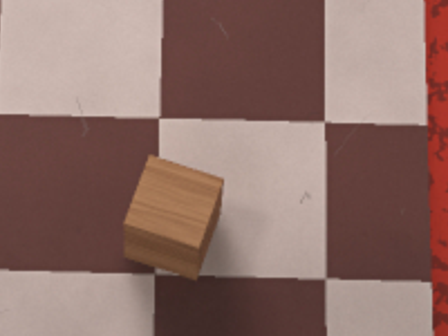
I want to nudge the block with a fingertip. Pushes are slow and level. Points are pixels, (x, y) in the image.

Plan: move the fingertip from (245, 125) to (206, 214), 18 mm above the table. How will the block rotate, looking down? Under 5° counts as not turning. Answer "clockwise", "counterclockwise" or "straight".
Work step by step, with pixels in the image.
In the image, it goes mostly down.
The center of mass is at (173, 218). Projected to the push's height, it's at (173, 213).
The push's line passes right of the center of mass.
Pushing down, right of the center of mass, turns it clockwise.
Answer: clockwise
